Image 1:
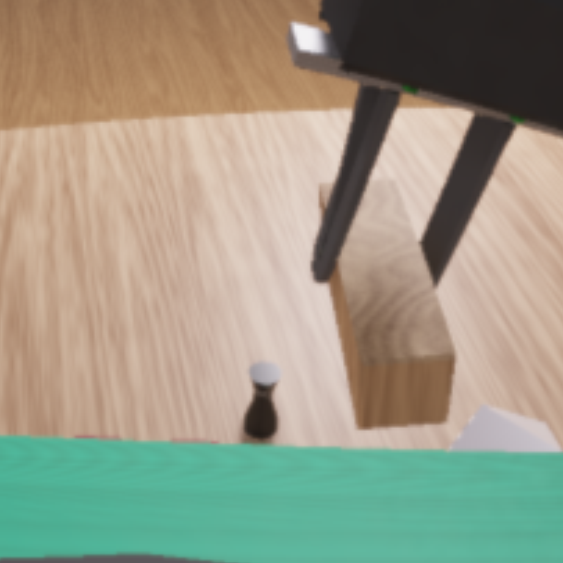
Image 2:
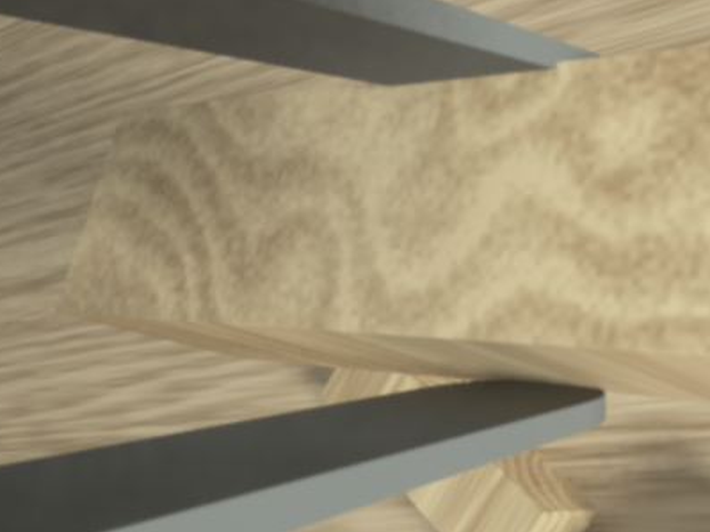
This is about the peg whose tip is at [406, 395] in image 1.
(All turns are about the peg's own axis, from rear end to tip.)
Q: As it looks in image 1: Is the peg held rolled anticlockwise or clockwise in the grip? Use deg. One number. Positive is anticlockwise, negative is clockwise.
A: 18.2
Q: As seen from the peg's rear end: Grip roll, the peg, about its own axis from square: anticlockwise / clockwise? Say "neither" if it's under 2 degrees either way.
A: Clockwise
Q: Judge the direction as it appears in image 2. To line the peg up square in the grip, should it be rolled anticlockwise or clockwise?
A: Anticlockwise
